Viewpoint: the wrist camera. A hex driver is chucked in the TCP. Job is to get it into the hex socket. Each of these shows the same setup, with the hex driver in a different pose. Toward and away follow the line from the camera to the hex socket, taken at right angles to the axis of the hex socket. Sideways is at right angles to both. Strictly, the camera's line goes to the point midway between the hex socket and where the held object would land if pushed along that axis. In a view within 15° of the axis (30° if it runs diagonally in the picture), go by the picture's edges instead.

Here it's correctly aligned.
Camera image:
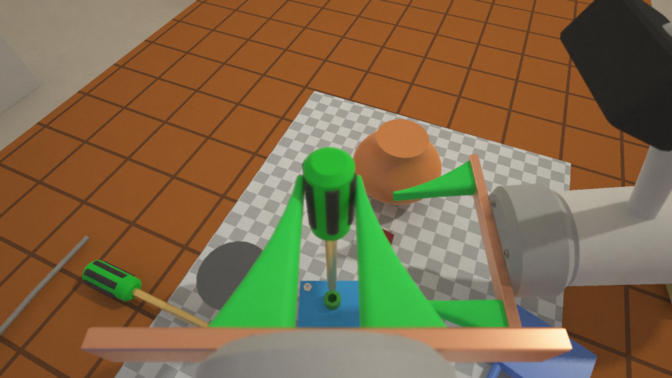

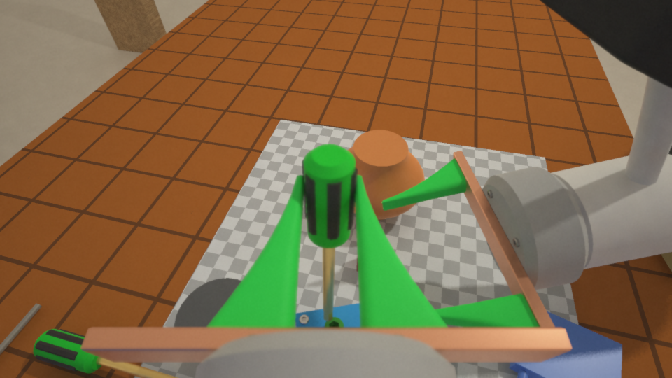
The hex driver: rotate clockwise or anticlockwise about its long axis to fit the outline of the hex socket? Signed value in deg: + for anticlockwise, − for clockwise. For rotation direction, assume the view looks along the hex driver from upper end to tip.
+5
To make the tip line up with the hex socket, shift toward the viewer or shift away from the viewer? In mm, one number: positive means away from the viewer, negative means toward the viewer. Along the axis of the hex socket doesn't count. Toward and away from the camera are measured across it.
-4
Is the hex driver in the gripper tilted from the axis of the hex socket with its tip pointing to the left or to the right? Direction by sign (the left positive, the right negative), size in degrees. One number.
+2
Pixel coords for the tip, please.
(328, 317)
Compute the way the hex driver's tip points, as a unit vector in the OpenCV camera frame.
[-0.02, 0.71, 0.70]
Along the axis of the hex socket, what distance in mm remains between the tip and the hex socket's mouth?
6 mm

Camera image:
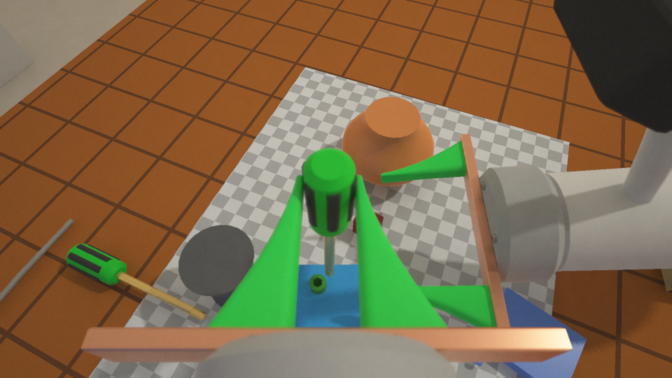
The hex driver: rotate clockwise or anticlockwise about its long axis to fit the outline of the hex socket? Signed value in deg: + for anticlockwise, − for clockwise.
-3
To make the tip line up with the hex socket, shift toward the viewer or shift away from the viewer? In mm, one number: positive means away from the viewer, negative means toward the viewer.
-2
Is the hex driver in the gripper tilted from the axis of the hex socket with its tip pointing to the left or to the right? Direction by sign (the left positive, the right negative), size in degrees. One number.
+1
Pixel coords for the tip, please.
(329, 272)
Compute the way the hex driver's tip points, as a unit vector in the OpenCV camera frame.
[-0.02, 0.50, 0.86]
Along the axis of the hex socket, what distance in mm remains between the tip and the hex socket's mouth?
11 mm

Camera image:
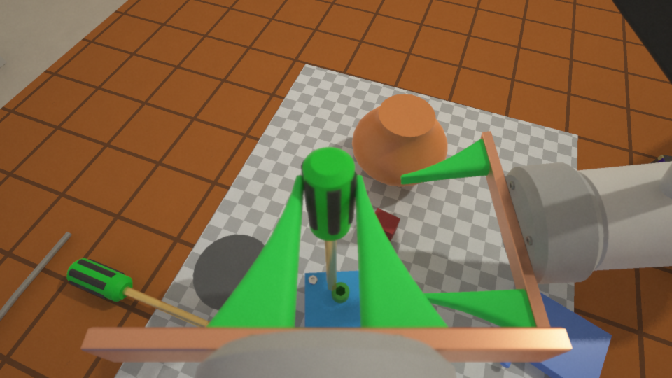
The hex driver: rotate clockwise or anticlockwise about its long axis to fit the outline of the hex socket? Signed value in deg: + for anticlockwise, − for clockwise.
-2
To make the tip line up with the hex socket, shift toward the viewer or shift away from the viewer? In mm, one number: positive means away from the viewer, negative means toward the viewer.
-1
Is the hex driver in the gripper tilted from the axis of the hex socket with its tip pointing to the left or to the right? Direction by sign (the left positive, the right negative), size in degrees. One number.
-1
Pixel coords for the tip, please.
(331, 286)
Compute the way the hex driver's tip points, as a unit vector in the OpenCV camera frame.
[0.00, 0.58, 0.82]
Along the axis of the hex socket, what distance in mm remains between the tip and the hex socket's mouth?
4 mm

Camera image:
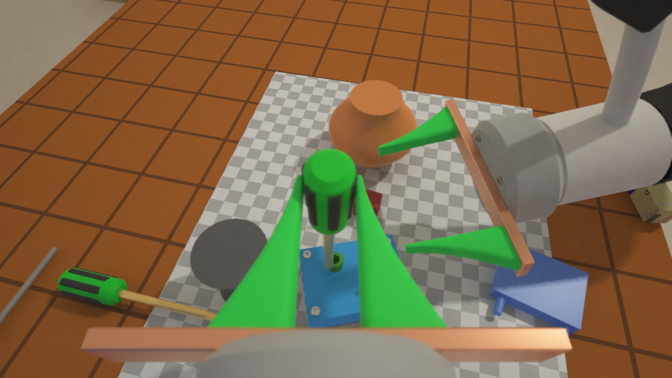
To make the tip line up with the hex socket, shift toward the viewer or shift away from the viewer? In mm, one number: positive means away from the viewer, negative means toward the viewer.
+5
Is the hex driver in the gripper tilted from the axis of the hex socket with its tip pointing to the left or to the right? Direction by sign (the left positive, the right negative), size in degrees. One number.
+1
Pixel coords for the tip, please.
(328, 265)
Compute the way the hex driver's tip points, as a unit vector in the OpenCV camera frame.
[-0.02, 0.47, 0.88]
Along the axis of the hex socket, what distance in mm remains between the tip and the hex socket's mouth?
3 mm

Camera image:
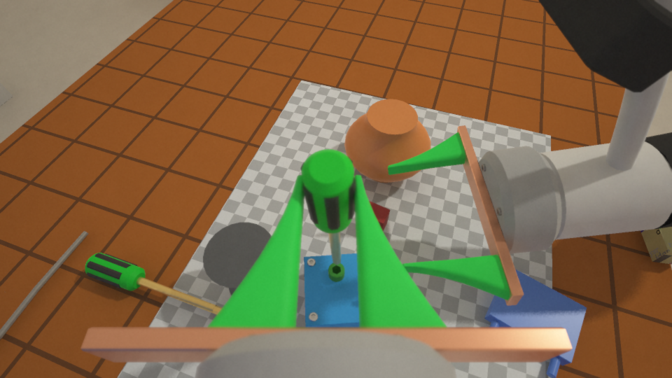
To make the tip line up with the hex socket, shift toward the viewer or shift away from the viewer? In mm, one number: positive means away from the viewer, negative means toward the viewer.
+2
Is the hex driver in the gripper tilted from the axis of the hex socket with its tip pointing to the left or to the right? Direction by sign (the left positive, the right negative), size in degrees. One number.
-2
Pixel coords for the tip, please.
(336, 260)
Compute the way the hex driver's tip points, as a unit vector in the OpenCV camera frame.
[0.03, 0.44, 0.90]
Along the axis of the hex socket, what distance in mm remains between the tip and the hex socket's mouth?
20 mm

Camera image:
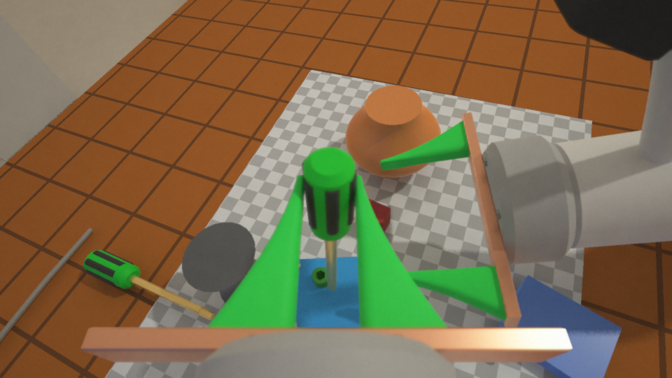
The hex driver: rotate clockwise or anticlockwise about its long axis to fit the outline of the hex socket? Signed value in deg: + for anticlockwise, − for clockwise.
0
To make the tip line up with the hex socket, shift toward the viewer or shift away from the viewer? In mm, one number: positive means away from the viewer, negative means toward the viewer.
+10
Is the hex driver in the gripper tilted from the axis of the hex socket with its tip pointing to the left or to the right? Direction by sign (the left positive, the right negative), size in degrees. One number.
+6
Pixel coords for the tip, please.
(332, 286)
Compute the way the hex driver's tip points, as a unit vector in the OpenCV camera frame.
[0.00, 0.58, 0.82]
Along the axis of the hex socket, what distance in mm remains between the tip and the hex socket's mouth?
0 mm

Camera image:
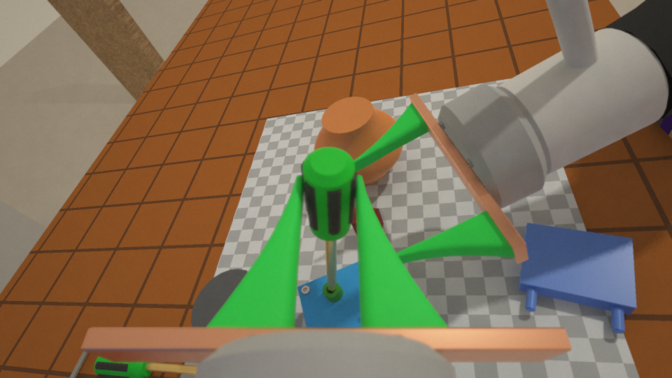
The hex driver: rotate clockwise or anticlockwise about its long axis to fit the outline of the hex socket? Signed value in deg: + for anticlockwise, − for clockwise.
+12
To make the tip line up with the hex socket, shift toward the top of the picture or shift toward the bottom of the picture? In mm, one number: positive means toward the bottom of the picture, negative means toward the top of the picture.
0
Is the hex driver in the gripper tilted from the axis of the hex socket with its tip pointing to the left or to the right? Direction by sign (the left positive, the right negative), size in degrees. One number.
+17
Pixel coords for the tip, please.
(331, 286)
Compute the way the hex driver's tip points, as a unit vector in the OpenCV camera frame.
[0.00, 0.58, 0.82]
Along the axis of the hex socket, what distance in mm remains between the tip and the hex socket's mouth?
2 mm
